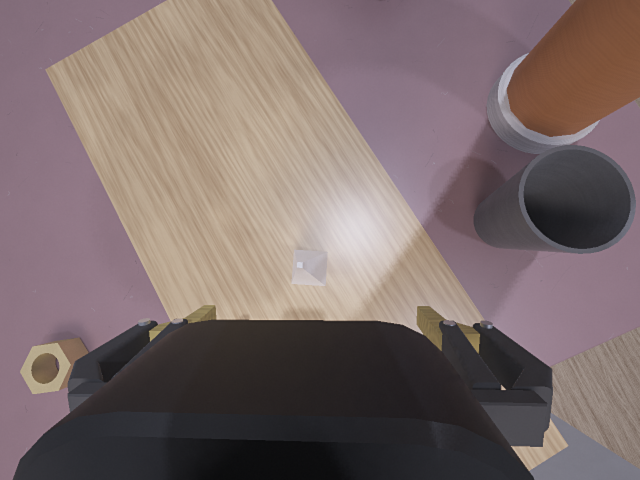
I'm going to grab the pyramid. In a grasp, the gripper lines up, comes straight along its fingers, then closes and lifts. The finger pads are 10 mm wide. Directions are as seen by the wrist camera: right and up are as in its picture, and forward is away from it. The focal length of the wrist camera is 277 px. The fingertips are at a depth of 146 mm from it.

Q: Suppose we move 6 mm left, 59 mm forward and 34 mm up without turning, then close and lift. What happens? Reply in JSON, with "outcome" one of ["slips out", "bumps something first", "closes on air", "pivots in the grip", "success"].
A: {"outcome": "slips out"}
